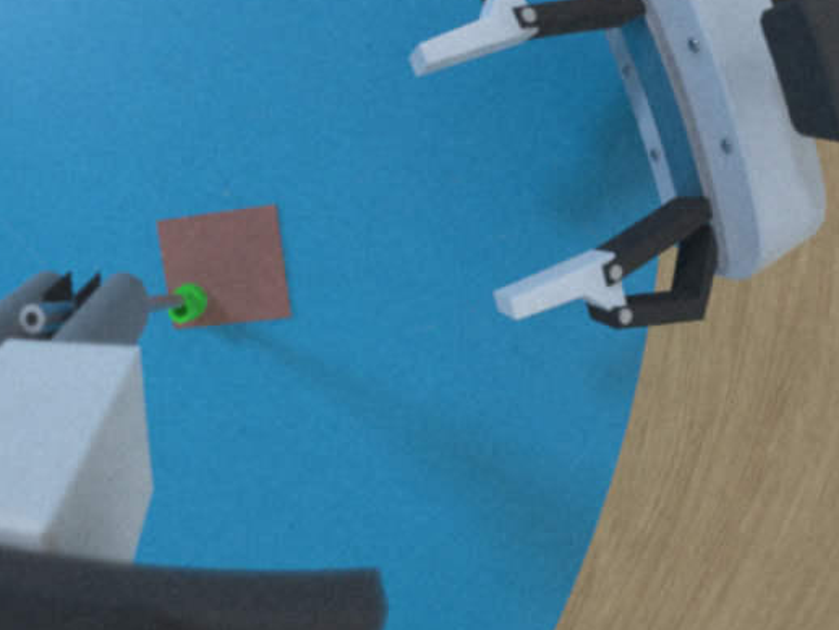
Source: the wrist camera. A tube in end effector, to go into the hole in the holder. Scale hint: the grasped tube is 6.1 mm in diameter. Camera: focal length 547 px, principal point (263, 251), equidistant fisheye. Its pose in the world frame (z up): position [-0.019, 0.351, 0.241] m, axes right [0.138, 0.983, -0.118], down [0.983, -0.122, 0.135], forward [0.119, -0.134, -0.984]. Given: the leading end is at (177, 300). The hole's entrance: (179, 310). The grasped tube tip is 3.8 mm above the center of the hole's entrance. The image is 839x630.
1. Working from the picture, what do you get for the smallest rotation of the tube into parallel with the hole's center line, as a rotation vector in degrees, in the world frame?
[3, 11, 0]
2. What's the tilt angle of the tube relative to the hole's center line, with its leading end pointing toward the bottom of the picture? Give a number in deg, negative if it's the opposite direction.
11
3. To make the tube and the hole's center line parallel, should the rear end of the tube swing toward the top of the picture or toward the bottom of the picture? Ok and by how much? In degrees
Down, 11 deg
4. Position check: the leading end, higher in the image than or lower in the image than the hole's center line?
Higher
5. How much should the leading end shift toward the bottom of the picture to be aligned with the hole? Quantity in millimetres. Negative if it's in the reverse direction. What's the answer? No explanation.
5.0
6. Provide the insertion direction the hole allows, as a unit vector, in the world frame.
[0.00, 0.00, -1.00]
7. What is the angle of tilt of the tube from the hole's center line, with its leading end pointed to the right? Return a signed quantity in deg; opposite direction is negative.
-1
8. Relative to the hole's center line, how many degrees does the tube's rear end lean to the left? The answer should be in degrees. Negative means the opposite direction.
-1
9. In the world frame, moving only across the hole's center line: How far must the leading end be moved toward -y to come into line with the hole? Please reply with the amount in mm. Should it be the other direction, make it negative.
0.9
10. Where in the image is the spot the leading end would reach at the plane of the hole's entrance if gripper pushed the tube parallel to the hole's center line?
(179, 298)
